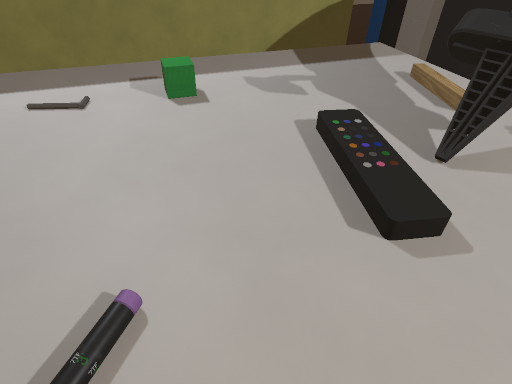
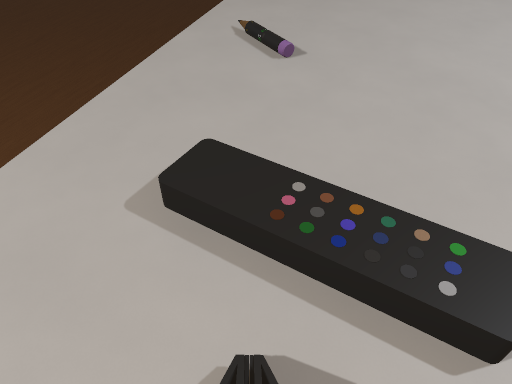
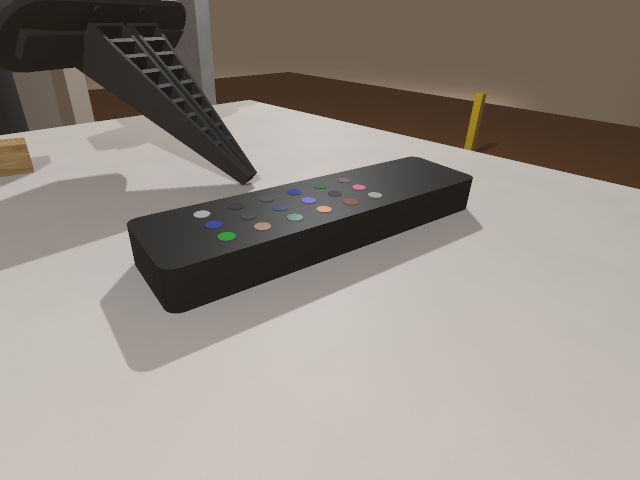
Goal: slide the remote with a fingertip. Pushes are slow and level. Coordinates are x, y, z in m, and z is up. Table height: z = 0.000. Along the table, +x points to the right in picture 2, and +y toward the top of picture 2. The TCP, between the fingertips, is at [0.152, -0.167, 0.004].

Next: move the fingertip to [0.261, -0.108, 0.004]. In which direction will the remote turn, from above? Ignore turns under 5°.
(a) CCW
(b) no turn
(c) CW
a

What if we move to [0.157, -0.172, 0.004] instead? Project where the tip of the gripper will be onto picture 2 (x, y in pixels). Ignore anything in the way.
[263, 377]

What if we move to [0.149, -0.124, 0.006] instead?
[243, 268]
